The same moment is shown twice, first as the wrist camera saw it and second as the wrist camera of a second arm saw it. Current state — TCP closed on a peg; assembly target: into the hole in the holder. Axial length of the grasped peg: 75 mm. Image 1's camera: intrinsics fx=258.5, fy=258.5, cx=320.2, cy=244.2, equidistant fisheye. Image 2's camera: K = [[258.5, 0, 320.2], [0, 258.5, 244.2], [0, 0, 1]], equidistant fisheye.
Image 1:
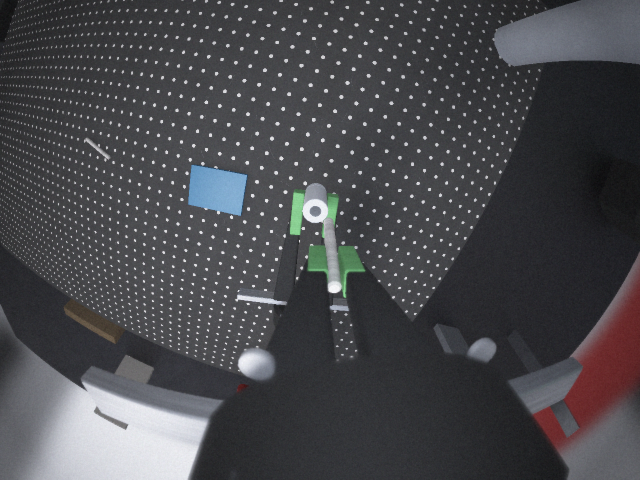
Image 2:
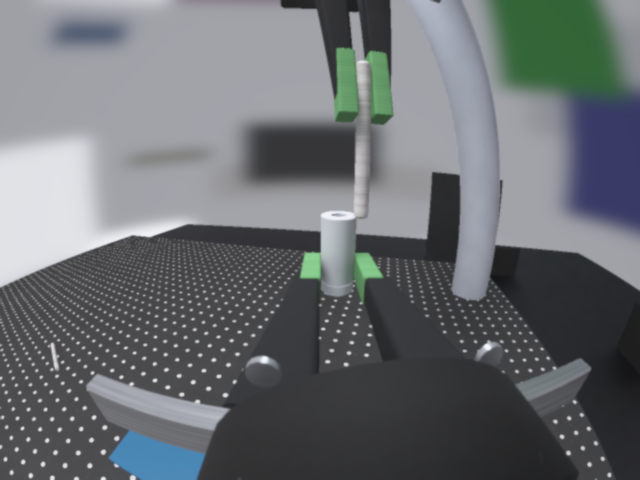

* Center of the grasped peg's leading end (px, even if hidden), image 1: (328, 221)
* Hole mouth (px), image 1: (315, 211)
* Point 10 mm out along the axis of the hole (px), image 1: (315, 217)
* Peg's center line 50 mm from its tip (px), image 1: (331, 259)
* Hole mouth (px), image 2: (338, 214)
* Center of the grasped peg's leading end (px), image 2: (360, 217)
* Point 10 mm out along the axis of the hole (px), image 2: (339, 195)
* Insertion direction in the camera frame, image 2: [0.00, 0.94, 0.34]
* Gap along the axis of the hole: 0.2 mm
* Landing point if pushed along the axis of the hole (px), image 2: (360, 218)
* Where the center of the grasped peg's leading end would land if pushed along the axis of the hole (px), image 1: (328, 221)
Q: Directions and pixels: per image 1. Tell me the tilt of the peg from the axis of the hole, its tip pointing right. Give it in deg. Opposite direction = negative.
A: 0
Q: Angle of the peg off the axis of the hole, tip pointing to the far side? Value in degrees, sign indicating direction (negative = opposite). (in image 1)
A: 0
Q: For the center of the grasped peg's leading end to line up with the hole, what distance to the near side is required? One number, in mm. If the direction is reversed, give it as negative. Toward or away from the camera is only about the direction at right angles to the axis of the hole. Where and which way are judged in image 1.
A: 8.0
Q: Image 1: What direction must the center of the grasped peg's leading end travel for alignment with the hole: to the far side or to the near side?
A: Near side
